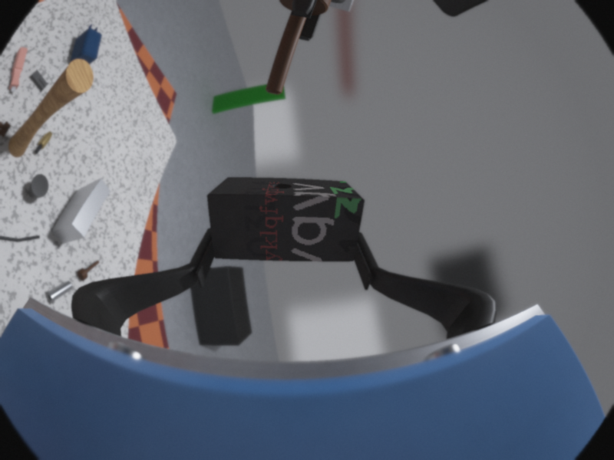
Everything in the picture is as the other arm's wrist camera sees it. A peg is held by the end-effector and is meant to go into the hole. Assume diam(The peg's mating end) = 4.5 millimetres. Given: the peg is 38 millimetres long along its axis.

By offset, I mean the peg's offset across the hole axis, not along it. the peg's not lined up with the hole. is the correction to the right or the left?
to the right

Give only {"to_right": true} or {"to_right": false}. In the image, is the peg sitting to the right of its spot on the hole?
{"to_right": false}

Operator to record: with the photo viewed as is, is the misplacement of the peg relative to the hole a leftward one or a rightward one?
Leftward

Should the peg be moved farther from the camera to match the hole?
No

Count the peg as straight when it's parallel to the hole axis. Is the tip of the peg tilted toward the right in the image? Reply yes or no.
no

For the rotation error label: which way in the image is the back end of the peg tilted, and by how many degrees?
Right, 11.4°

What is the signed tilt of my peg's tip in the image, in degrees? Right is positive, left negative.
-11.4°
